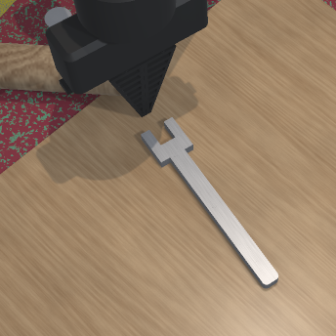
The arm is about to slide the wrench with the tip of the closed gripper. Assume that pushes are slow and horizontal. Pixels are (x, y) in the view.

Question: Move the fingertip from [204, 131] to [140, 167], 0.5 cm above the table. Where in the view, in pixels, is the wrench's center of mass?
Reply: [206, 195]

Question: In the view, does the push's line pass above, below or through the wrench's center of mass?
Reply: Above it

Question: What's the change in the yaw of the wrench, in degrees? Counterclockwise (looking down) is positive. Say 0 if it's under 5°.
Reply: 29
